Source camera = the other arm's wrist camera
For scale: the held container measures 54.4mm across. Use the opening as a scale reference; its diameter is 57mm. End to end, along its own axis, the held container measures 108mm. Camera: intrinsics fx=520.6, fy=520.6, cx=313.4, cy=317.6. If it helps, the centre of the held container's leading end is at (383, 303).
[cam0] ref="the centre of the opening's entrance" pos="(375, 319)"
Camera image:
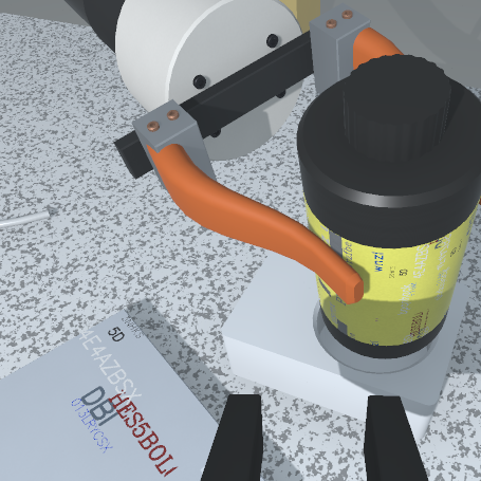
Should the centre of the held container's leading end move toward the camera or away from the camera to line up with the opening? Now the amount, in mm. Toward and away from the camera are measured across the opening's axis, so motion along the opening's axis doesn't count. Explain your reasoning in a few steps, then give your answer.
Lower end at (383, 303), opening at (375, 319)
Gap along the axis ≈ 23.4 mm
Pushed straight in, it lands at (378, 335)
Its miss has a component of 15.1 px toward the camera
Scale that way ≈ 1.68 px/mm
Offset = 15.1 / 1.68 = 9.0 mm
=> 9.0 mm away
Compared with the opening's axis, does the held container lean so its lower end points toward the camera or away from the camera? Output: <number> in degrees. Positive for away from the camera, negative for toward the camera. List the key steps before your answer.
If it were straight, the held container would be seen about 40° from end-on
It's seen about 30° from end-on
Its top leans 40 - 30 = 10° toward the camera, so its lower end points away from the camera
=> 10
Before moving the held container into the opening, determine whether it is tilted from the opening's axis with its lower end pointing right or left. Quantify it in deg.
3 degrees right
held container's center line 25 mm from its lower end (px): (385, 271)
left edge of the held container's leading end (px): (326, 297)
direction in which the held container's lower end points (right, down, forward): [0.08, 0.48, 0.87]
